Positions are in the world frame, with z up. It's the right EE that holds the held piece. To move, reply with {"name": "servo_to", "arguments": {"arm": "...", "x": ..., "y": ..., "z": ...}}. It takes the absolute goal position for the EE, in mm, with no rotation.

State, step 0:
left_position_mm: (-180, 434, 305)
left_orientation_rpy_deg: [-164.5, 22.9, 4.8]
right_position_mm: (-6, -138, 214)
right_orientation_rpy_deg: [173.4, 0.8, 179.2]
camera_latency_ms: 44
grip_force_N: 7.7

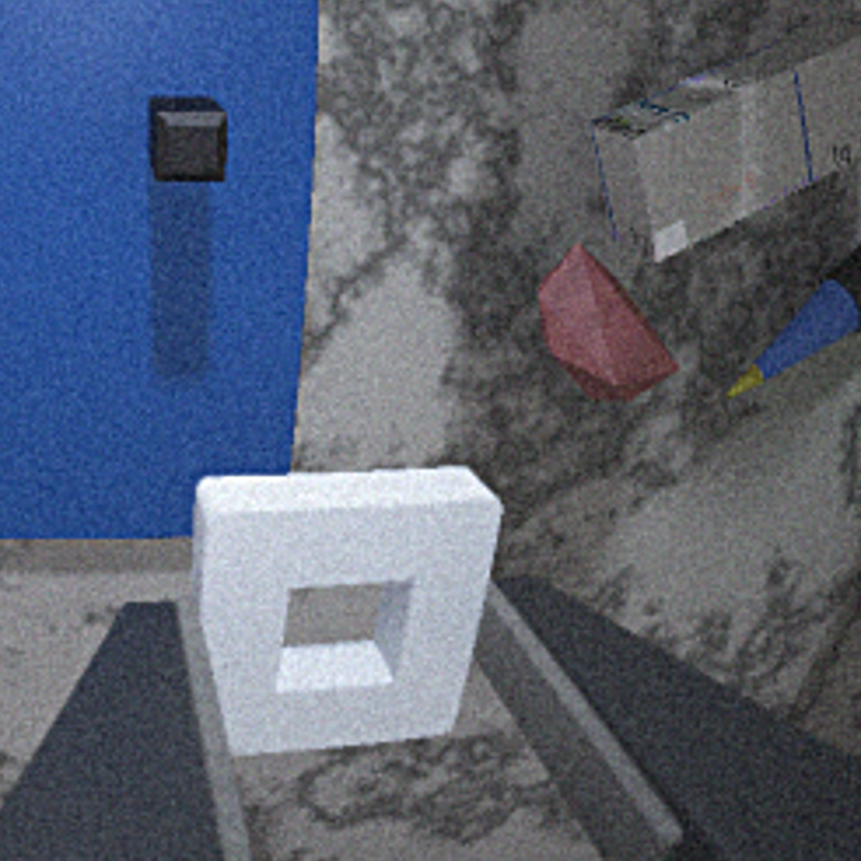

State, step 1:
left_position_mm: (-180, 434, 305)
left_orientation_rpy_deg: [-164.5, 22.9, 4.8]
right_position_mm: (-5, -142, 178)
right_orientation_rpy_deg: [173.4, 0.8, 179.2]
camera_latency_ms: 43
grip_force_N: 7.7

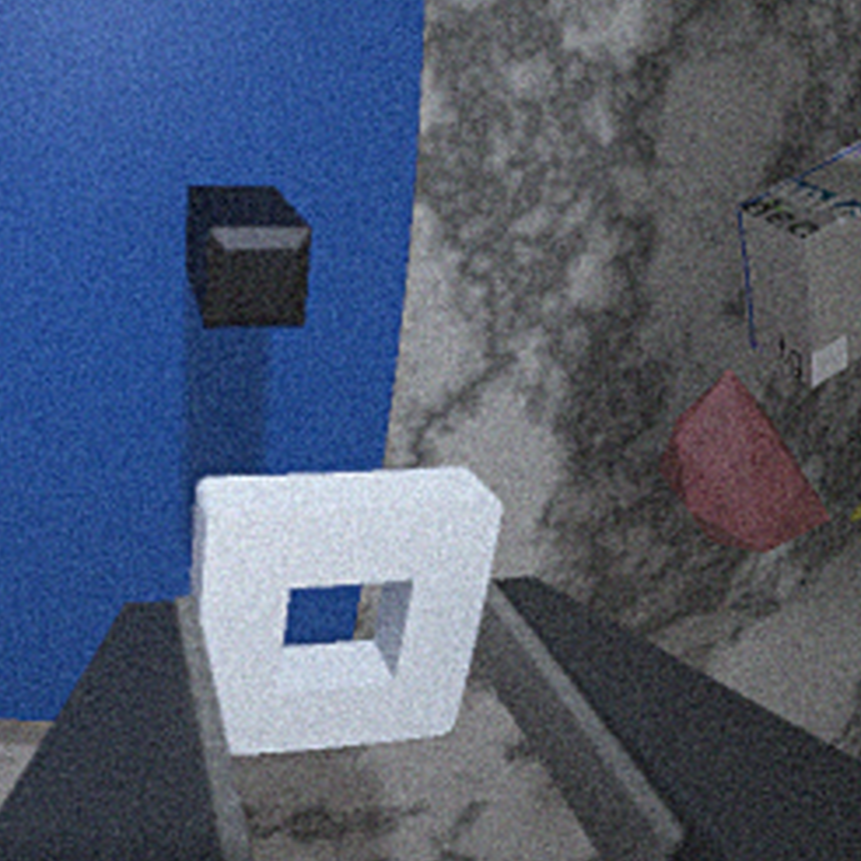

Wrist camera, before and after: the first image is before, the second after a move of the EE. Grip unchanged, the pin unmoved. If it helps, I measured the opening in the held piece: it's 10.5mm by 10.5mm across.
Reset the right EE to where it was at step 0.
{"name": "servo_to", "arguments": {"arm": "right", "x": -6, "y": -138, "z": 214}}
